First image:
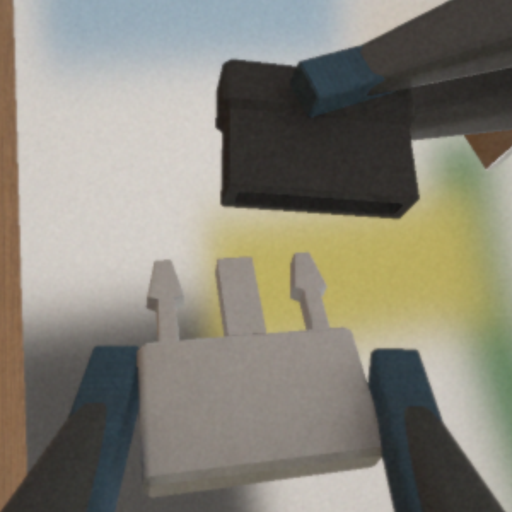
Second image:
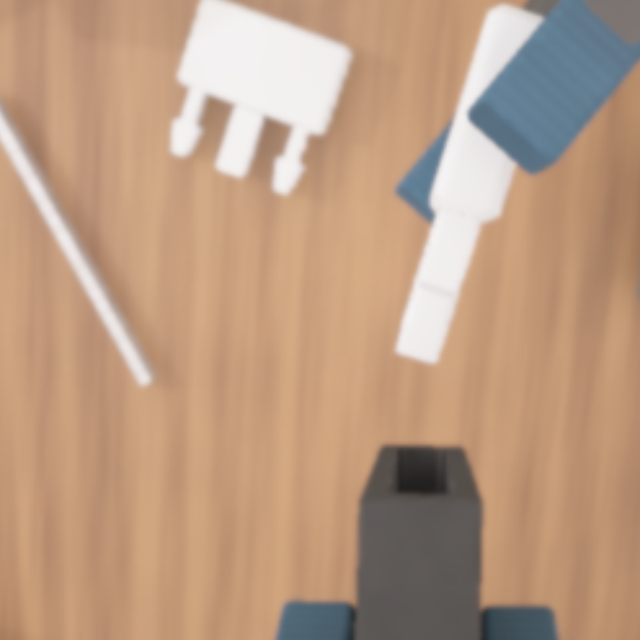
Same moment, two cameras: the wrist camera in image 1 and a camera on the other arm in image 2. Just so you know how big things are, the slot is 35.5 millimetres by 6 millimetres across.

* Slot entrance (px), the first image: [319, 203]
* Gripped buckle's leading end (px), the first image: [232, 262]
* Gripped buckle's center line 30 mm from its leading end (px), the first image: [258, 415]
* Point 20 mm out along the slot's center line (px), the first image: [325, 297]
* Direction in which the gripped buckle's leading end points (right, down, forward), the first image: [-0.16, -0.72, 0.67]
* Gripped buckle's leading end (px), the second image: [417, 341]
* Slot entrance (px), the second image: [421, 466]
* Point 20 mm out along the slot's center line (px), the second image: [426, 285]
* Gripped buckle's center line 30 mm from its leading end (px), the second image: [488, 116]
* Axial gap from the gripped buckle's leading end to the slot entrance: 13.7 mm
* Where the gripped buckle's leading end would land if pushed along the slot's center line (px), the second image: [414, 446]
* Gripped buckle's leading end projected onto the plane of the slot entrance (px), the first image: [233, 199]

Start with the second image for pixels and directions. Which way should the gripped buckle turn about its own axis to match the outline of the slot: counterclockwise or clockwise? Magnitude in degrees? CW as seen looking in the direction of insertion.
Clockwise, 1 deg

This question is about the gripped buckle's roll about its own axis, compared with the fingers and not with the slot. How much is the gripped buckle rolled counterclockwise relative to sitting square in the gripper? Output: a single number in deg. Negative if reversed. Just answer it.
-8

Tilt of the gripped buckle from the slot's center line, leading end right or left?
Left

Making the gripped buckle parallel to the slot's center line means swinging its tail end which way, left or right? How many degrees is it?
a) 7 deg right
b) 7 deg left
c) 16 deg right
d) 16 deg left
d

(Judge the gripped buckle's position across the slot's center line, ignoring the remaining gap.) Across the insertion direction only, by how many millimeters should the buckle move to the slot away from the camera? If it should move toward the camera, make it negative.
-18.1 mm

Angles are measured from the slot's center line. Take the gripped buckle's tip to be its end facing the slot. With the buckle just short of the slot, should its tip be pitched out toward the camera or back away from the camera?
Out toward the camera

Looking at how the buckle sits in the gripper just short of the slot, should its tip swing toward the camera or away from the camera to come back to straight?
Its tip should swing 7° toward the camera.

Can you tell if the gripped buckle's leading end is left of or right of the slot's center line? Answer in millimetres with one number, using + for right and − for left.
-0.9

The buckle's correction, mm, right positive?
0.9 mm

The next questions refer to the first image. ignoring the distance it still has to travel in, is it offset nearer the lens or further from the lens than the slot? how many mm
nearer the lens, 3.1 mm

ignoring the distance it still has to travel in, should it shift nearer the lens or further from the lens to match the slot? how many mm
further from the lens, 3.1 mm

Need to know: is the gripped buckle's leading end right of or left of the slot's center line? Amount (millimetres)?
Left, 17.8 mm

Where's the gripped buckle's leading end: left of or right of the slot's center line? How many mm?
Left, 17.8 mm
